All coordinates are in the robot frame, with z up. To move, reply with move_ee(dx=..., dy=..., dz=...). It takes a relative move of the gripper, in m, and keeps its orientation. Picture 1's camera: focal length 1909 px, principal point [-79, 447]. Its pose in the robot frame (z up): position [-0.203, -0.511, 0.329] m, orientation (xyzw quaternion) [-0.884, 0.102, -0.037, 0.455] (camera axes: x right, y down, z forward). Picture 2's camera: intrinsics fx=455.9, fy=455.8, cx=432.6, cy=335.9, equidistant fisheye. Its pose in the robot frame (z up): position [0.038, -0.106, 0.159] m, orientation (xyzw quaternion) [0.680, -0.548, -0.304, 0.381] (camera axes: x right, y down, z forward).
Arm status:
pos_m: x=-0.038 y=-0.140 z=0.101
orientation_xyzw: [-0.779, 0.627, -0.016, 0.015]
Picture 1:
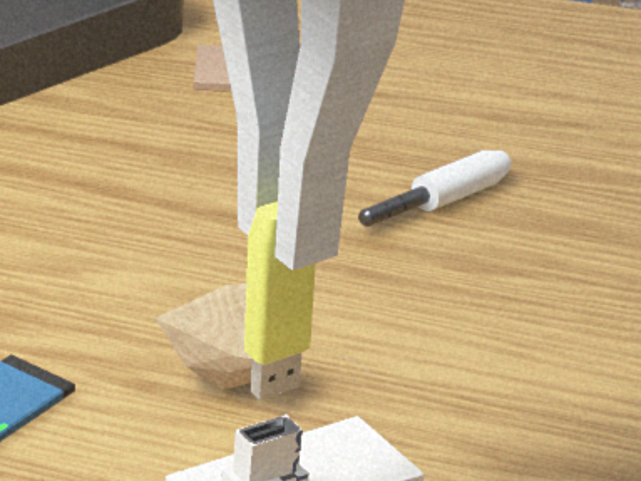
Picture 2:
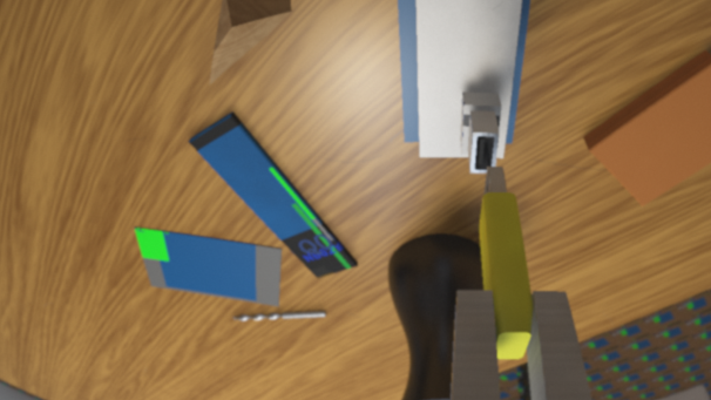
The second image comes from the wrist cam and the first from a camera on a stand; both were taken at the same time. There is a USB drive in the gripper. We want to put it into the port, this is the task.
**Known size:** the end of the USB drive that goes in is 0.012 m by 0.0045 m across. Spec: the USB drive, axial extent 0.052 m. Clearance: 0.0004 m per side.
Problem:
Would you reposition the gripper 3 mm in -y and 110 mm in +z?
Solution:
move_ee(dx=0.000, dy=-0.003, dz=0.110)
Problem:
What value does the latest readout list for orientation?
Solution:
[-0.779, 0.627, -0.016, 0.015]
